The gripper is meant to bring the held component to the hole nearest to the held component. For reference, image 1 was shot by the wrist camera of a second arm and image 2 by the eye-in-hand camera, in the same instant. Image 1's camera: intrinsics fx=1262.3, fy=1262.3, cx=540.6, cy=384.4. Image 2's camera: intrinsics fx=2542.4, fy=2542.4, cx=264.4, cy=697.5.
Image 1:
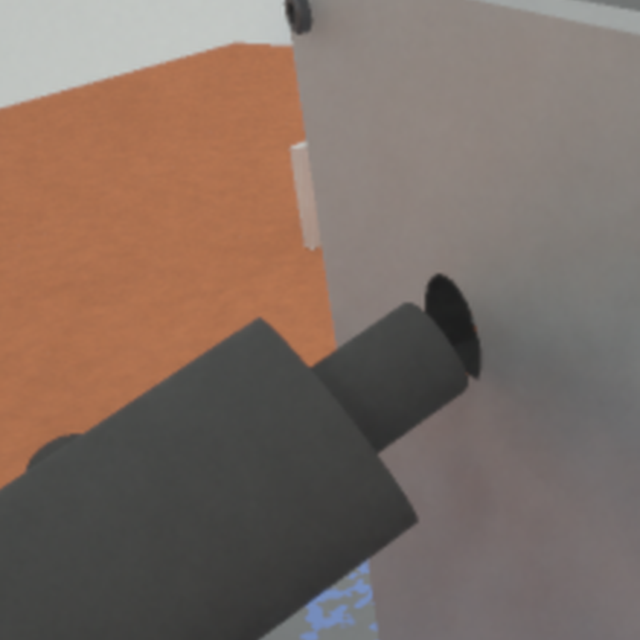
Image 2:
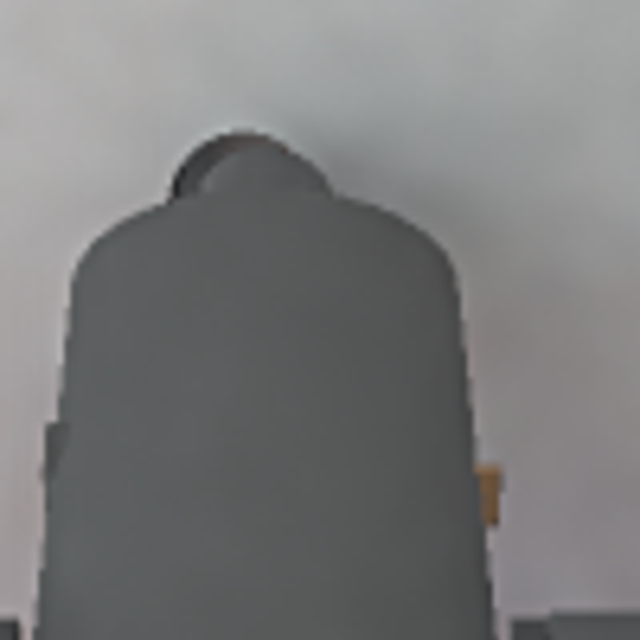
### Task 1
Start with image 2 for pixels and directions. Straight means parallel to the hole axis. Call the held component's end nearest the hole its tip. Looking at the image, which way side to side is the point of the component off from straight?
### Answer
Left

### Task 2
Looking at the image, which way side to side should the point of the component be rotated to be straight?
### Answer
Right

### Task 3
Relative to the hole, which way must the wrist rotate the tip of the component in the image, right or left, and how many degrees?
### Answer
Right, 7 degrees

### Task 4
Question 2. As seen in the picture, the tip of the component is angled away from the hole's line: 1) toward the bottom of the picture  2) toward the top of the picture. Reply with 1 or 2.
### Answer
2

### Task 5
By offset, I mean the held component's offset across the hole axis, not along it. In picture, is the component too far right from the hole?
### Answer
Yes

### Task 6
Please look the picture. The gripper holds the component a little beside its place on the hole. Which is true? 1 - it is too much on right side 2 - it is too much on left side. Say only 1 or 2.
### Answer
1

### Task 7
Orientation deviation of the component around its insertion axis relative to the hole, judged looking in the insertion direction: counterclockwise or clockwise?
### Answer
clockwise

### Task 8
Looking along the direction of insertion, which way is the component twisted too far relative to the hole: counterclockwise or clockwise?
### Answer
clockwise

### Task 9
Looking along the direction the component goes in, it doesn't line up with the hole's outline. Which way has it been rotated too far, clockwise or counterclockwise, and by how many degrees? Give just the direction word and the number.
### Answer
clockwise 24

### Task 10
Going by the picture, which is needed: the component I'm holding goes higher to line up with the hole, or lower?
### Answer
lower

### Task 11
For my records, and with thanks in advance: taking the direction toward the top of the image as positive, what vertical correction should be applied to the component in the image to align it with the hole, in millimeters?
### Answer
-1 mm

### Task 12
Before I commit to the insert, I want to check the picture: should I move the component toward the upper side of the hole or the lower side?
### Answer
Move it toward the lower side in the picture.
